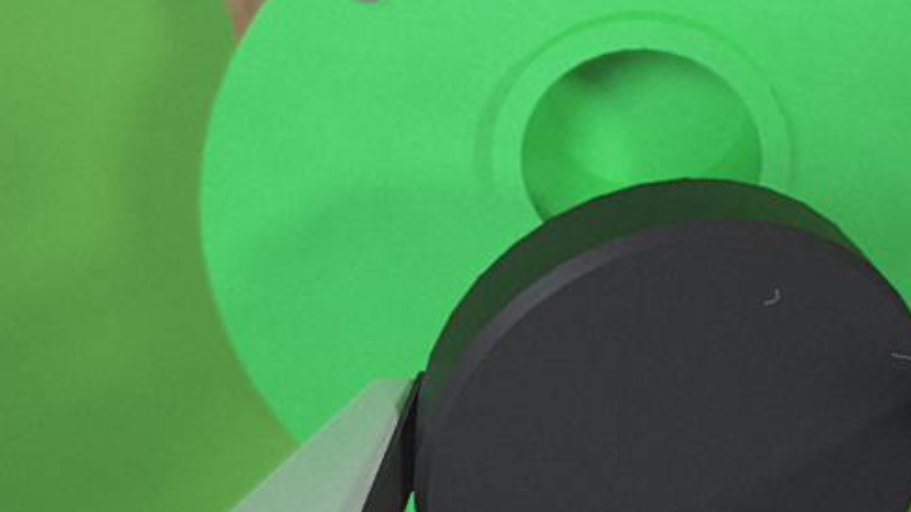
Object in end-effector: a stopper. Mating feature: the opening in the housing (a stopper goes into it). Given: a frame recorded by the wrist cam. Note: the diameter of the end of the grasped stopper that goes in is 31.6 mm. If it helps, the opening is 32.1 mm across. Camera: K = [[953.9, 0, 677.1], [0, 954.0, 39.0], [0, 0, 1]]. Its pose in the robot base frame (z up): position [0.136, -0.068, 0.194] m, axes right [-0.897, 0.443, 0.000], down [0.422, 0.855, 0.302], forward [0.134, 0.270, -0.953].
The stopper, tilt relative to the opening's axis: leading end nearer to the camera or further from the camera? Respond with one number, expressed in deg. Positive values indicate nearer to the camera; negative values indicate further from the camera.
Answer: -3
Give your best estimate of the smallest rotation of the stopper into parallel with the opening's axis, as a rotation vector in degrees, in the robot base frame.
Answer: [5, 13, 0]
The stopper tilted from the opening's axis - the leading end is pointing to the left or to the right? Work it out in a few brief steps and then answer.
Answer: Leading end at [632, 305]
20 mm back along its center line: [677, 425]
If it were straight, that would be at [621, 435]
The difference has a component of 55.0 px to the right
At about 11.49 px/mm, that's 55.0 / 11.49 = 4.8 mm
Its back end leans asin(4.8 / 20) = 14° that way, so its leading end points to the left
Answer: Left
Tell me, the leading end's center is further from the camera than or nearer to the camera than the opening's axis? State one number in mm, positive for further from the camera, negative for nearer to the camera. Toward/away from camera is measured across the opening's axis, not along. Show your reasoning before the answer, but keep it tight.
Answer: Leading end at [632, 305], opening at [641, 163]
Gap along the axis ≈ 26.9 mm
Pushed straight in, it lands at [641, 190]
Its miss has a component of 27.4 px further from the camera
Scale that way ≈ 6.84 px/mm
Offset = 27.4 / 6.84 = 4.0 mm
Answer: +4.0
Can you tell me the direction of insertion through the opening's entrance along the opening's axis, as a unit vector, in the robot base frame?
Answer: [0.00, 0.00, -1.00]
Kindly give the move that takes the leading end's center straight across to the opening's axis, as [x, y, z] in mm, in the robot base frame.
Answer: [-1.8, -3.6, 0.0]
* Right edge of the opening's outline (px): [761, 172]
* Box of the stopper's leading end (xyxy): [510, 194, 746, 409]
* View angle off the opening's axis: 25°
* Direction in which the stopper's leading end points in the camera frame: [-0.24, -0.26, 0.93]
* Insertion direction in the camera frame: [0.00, -0.30, 0.95]
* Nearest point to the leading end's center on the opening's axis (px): [632, 271]
